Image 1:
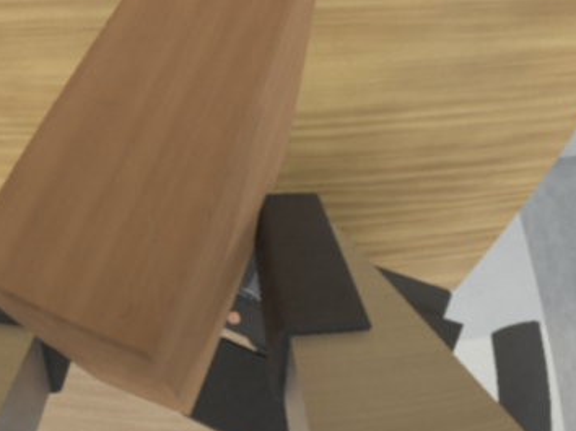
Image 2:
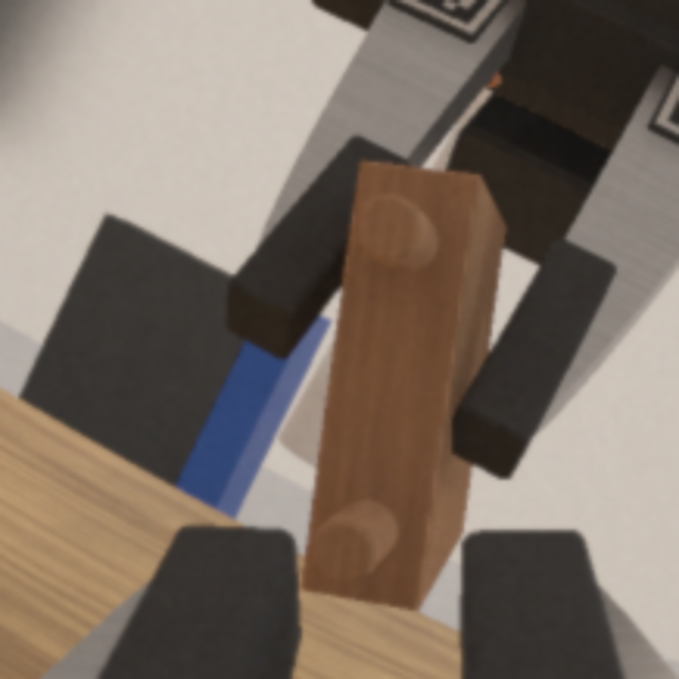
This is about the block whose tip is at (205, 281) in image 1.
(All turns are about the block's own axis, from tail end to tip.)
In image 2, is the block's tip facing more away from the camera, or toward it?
toward
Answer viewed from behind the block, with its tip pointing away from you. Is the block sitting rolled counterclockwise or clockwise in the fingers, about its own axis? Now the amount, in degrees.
clockwise, 20°
